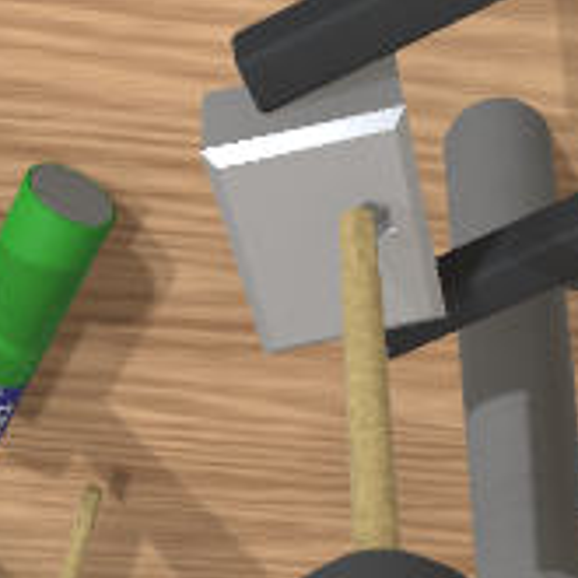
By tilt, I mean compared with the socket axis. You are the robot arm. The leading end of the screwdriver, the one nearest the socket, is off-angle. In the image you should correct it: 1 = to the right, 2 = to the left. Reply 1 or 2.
2
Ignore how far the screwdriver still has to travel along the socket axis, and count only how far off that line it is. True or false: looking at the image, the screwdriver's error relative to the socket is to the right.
False
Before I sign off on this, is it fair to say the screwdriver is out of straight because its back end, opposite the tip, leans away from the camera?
Yes
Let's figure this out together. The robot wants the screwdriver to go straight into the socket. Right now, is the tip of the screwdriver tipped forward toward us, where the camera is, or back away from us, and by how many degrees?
Forward toward us, 9 degrees.
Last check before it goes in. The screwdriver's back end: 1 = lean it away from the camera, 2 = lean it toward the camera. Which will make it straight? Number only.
2
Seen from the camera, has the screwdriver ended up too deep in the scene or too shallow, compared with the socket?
Too shallow
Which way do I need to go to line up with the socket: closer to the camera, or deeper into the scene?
Deeper into the scene.
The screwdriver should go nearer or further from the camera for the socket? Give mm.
Further, 2.4 mm.
